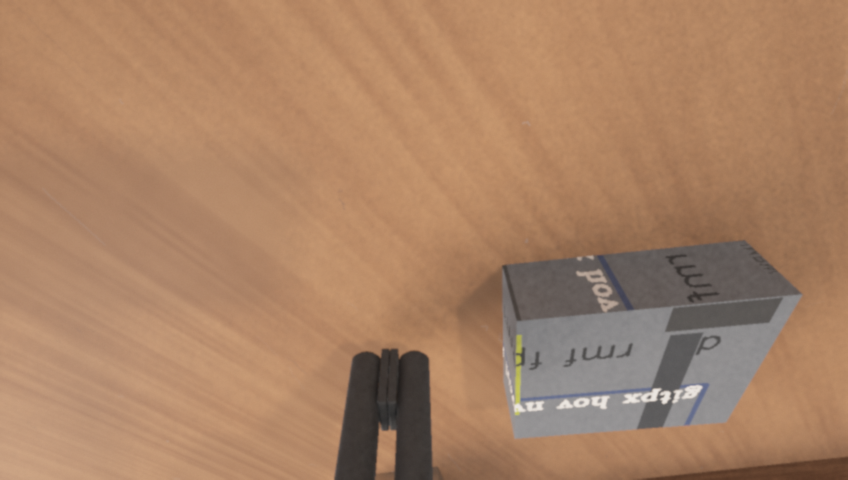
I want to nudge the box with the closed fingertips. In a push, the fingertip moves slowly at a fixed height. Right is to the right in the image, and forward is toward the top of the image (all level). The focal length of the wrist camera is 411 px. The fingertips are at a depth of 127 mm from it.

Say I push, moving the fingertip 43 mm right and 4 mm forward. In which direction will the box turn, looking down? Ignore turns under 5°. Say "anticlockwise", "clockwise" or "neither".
neither

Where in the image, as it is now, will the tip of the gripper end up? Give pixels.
(533, 351)

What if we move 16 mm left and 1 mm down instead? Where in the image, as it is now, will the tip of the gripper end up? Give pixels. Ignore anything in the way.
(340, 360)
